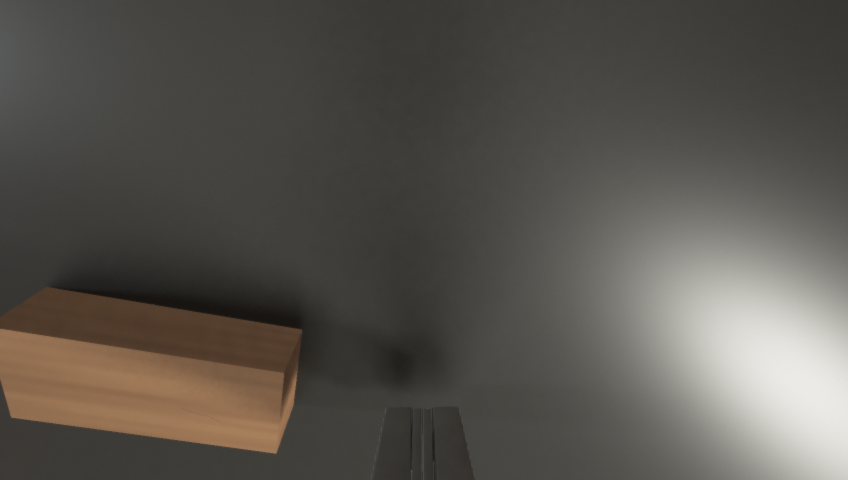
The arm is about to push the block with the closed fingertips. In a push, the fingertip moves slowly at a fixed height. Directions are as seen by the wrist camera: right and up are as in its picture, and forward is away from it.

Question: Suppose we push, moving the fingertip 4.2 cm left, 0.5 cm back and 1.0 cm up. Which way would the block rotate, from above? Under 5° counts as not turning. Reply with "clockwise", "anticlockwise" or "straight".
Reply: straight
